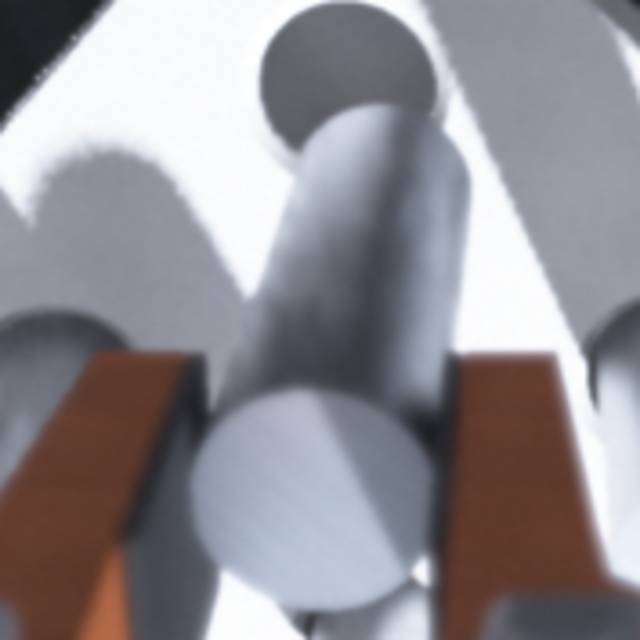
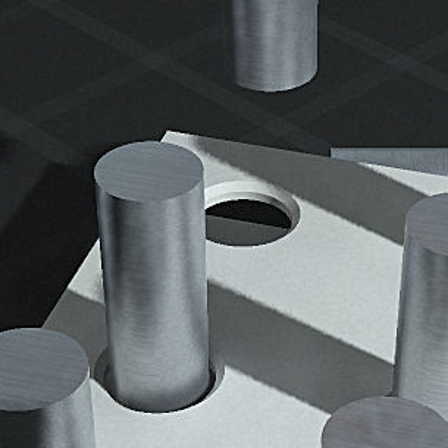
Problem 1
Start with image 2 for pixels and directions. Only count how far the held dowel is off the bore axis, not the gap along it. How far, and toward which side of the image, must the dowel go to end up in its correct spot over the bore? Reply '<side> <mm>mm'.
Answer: left 4.2mm
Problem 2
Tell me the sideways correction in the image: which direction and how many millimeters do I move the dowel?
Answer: Left, 4.2 mm
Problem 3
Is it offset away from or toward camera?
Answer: Away
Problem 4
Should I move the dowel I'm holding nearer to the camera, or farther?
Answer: I should move it nearer.
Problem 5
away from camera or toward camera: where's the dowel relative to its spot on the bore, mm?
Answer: away from camera, 2.1 mm
